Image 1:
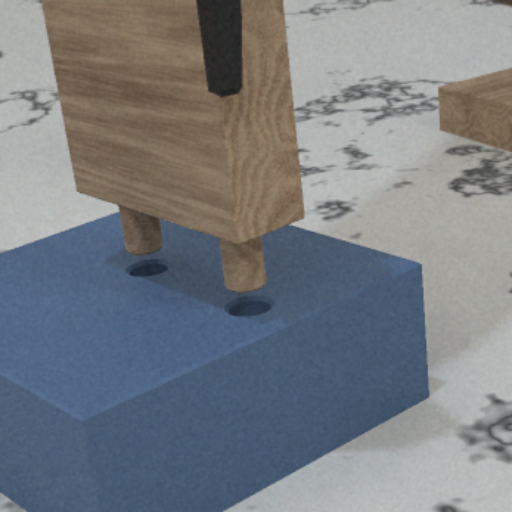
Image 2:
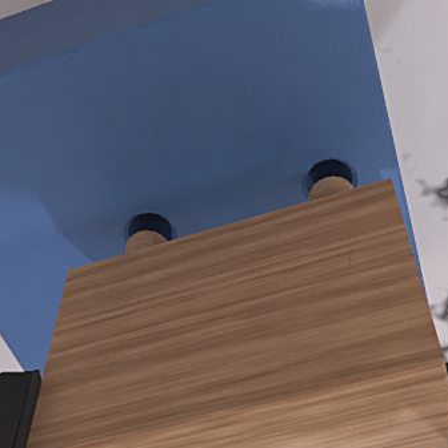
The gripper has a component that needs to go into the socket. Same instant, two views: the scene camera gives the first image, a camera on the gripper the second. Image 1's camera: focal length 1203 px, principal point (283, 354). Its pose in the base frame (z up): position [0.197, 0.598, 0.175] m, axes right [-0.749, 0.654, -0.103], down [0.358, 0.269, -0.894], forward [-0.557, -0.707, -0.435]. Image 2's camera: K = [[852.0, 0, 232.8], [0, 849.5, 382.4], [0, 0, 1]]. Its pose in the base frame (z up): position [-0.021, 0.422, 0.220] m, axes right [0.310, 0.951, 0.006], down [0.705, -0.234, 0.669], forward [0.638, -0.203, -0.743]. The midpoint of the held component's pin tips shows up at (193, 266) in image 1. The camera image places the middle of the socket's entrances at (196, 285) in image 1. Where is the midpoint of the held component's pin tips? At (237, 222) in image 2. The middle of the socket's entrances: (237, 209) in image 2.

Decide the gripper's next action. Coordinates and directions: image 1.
It's lined up and straight, so push it straight in.

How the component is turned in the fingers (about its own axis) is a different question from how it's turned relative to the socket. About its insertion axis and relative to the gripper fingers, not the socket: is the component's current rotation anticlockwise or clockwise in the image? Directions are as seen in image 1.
anticlockwise

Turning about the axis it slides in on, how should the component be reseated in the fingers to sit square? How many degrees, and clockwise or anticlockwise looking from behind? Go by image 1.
16.9 degrees clockwise
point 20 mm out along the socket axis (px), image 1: (183, 198)
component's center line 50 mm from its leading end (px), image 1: (158, 31)
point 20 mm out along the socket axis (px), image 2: (239, 268)
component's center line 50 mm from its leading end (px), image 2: (241, 405)
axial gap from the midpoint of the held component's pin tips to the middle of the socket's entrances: 4.6 mm
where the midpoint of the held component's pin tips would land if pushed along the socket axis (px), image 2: (237, 209)
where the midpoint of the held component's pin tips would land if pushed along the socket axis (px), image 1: (195, 286)
